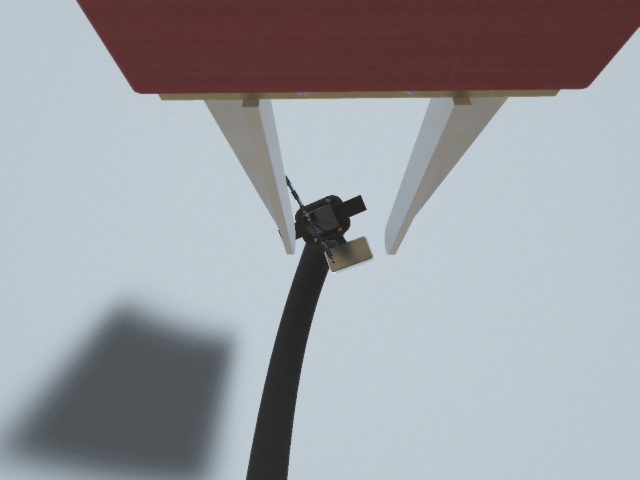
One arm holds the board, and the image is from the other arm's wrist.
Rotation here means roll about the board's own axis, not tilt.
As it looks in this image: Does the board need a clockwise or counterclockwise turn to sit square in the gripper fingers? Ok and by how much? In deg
7° clockwise

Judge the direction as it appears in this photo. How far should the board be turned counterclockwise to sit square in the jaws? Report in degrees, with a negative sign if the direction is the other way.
-7

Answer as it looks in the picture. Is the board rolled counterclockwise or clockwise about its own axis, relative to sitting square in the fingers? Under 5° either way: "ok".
counterclockwise
